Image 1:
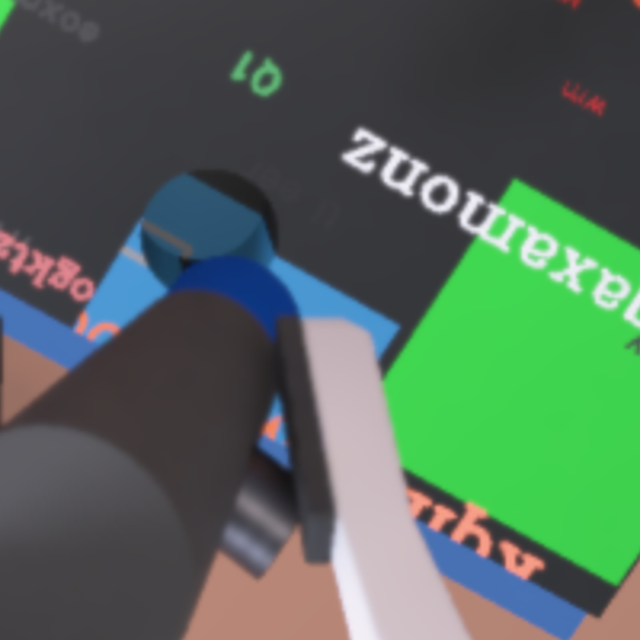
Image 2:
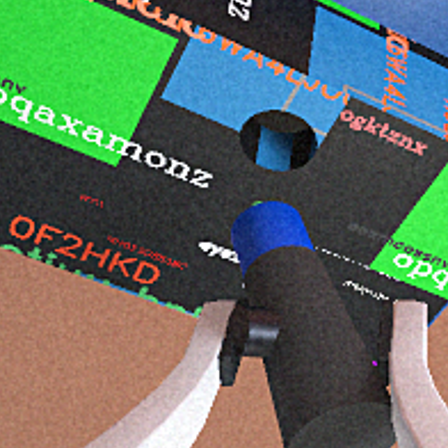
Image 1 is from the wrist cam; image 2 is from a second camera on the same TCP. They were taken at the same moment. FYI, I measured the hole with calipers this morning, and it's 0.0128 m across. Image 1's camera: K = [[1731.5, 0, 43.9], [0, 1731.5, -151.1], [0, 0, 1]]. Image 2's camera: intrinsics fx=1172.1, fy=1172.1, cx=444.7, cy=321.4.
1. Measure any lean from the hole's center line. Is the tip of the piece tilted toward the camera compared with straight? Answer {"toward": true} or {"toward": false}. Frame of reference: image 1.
{"toward": false}
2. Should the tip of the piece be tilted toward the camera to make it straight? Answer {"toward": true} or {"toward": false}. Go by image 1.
{"toward": true}
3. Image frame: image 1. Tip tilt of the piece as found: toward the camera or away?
As found, the tip is tilted 9° away from the camera.
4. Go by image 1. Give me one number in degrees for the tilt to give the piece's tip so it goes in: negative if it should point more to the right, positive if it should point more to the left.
+19°
